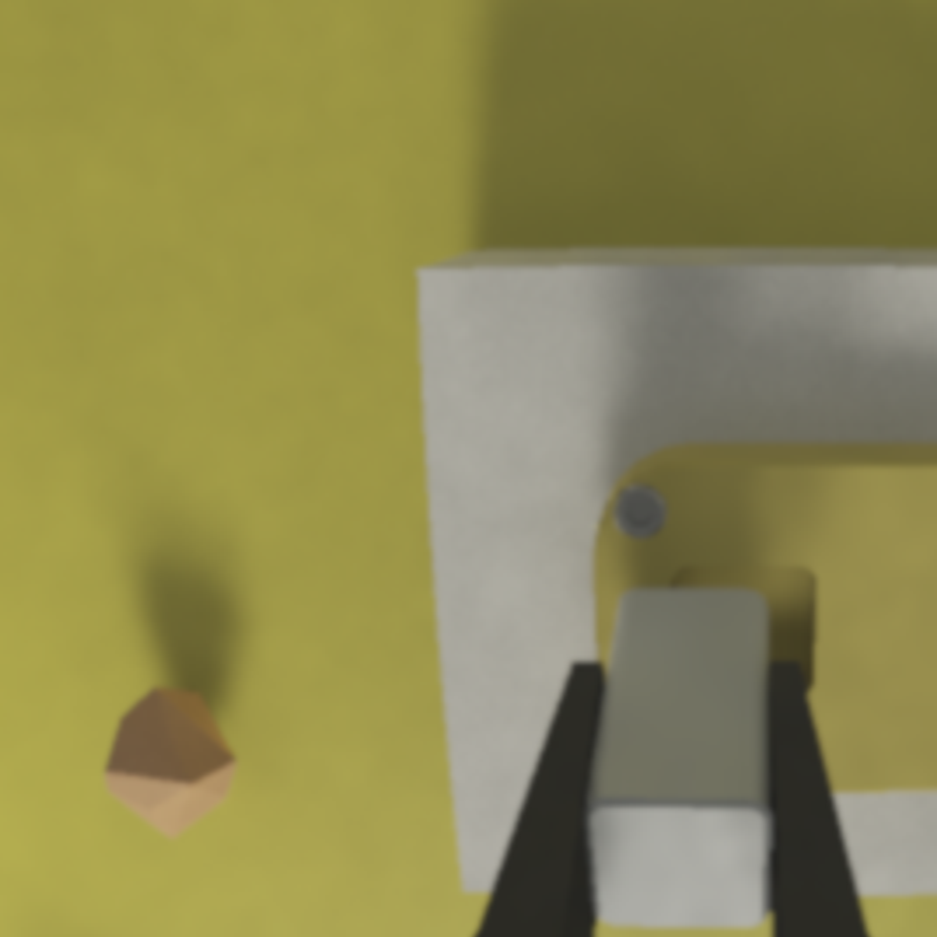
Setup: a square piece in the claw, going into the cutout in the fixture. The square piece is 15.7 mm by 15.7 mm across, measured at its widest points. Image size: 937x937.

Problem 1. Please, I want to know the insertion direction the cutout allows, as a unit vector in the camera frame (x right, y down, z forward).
[0.00, -0.26, 0.97]
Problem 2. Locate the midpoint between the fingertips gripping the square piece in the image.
[687, 718]
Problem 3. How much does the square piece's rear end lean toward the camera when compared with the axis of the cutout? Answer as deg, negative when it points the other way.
-13
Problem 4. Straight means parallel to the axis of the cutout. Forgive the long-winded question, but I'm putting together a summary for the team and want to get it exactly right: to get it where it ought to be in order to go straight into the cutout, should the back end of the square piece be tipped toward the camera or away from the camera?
Toward
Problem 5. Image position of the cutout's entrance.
[744, 633]
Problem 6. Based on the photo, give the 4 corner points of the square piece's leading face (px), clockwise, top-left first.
[624, 590], [761, 591], [759, 701], [630, 700]
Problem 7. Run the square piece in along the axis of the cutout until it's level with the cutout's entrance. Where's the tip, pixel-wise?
[694, 637]
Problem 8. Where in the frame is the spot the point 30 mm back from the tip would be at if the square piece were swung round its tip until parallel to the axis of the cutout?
[685, 775]
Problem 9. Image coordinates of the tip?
[693, 648]
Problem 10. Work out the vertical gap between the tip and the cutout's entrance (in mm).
3 mm
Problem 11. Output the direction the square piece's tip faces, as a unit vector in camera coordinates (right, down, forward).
[0.02, -0.46, 0.89]
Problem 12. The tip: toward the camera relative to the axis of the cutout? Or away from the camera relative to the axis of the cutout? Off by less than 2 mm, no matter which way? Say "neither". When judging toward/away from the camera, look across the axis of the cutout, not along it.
neither
